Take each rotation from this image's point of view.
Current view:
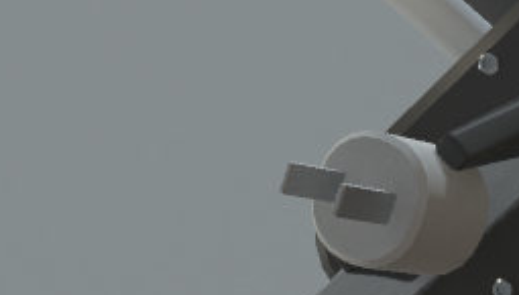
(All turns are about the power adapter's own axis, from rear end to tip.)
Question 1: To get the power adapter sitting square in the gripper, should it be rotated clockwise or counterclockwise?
Clockwise
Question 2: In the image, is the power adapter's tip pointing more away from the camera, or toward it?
Toward
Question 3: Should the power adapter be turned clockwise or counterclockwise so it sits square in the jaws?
Clockwise
